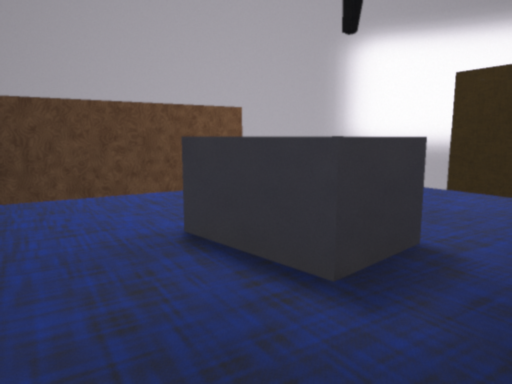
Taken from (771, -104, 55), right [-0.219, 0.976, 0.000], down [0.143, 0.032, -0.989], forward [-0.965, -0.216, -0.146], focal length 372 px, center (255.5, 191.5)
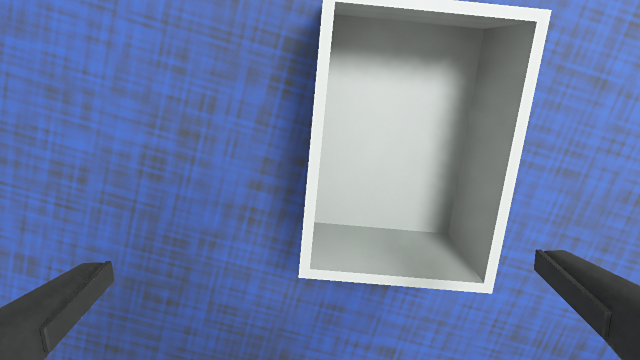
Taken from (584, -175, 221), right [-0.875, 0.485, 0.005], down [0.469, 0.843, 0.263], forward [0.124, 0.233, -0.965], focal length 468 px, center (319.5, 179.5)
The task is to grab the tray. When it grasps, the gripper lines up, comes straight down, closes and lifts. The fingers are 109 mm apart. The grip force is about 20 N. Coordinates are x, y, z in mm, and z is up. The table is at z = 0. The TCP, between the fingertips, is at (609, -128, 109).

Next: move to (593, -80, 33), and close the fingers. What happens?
It slips out as the fingers close.
